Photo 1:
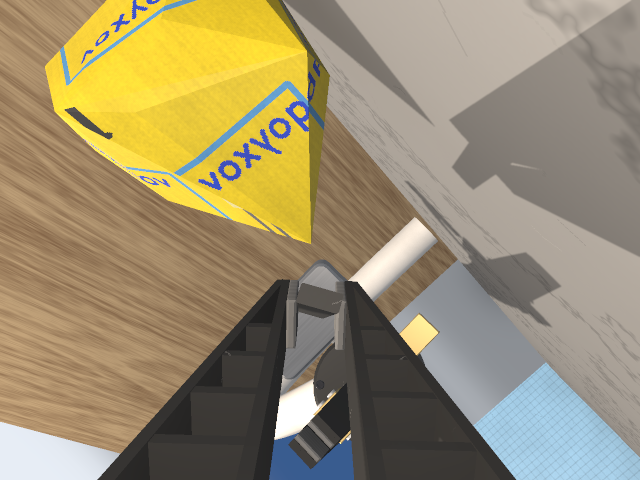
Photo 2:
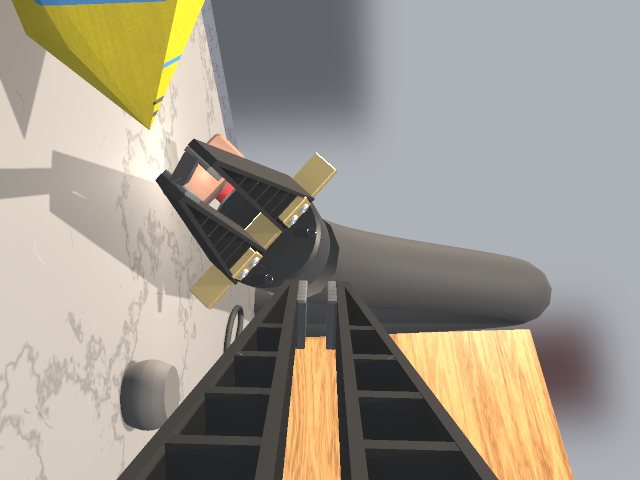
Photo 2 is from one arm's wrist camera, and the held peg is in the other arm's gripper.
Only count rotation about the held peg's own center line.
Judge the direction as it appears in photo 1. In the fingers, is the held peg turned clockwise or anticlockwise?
Clockwise
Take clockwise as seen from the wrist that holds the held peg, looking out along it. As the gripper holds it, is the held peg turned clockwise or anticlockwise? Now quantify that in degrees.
14° clockwise
